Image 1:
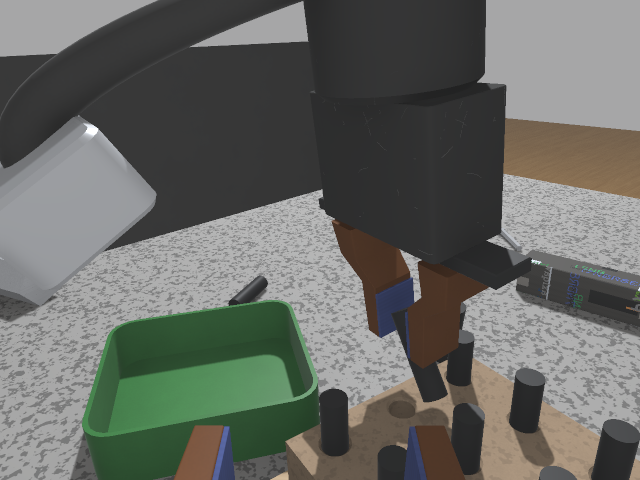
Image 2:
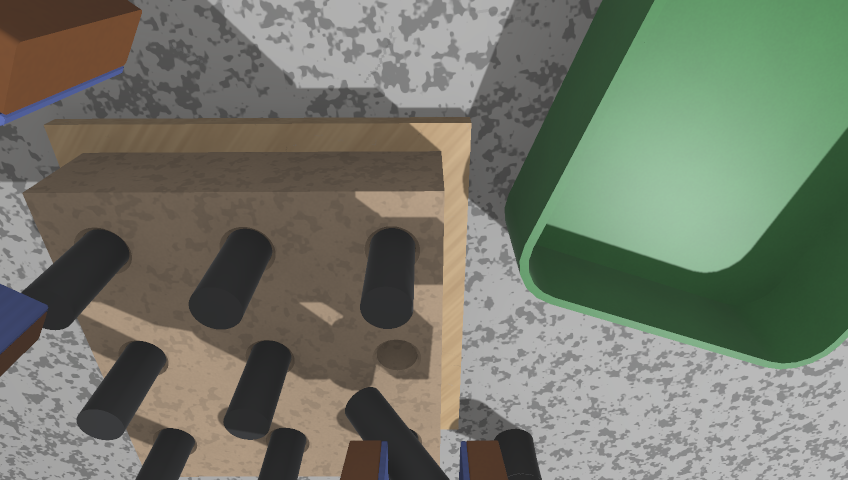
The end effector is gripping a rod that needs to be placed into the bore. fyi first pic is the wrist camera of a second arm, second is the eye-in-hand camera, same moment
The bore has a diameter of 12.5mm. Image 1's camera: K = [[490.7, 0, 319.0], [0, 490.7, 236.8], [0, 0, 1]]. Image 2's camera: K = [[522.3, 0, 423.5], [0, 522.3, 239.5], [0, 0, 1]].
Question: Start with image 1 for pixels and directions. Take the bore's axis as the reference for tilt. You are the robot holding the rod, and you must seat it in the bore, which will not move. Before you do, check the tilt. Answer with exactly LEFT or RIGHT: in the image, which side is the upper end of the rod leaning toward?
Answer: LEFT
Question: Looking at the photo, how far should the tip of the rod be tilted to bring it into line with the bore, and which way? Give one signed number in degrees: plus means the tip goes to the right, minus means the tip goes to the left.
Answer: -23°
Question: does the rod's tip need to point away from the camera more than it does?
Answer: yes
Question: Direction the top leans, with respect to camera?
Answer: Away from the camera.
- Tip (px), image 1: (435, 397)
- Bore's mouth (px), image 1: (401, 407)
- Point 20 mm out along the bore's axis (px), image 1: (402, 373)
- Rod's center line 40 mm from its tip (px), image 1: (405, 315)
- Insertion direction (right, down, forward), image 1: [0.04, 0.93, 0.38]
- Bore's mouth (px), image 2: (396, 358)
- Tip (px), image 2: (362, 403)
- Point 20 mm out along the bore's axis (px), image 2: (393, 409)
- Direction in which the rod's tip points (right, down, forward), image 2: [-0.57, -0.43, 0.70]
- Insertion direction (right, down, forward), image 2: [0.00, -0.51, 0.86]
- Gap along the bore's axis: 0.8 cm
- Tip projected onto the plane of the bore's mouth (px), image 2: (365, 384)
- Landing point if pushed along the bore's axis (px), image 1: (434, 410)
